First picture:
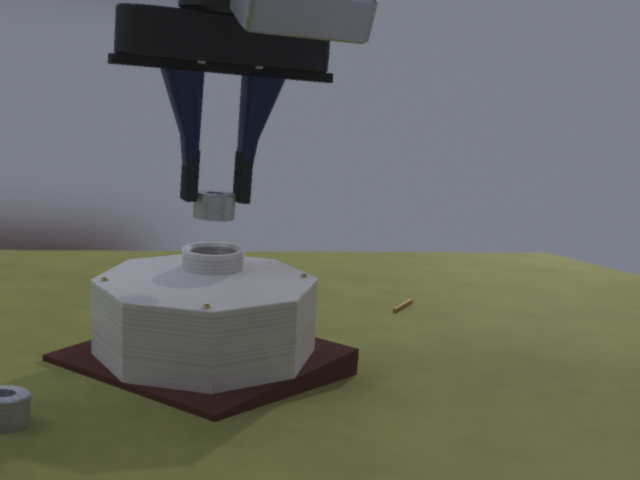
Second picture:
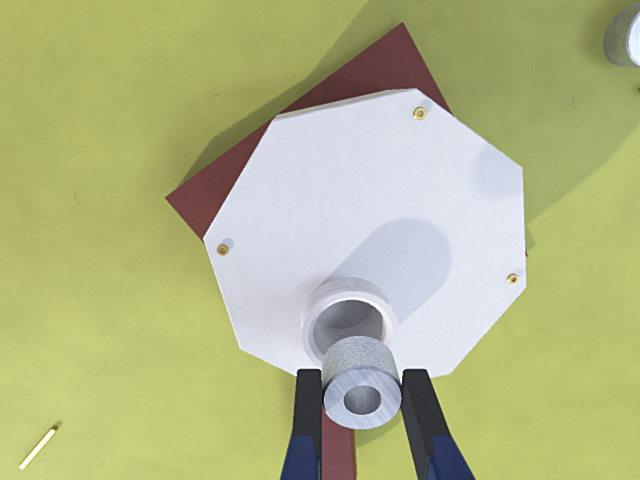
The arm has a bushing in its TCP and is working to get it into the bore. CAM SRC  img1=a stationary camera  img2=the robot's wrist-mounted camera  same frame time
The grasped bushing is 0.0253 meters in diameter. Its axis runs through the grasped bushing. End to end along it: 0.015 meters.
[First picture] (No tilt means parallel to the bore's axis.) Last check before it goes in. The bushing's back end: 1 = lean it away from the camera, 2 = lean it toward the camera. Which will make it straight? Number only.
2
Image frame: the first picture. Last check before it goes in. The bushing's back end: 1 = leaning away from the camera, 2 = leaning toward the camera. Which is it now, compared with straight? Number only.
1
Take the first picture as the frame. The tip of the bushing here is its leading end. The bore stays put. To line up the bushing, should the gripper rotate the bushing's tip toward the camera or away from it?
Rotate the tip 3° away from the camera.
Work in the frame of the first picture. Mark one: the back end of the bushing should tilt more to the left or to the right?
left
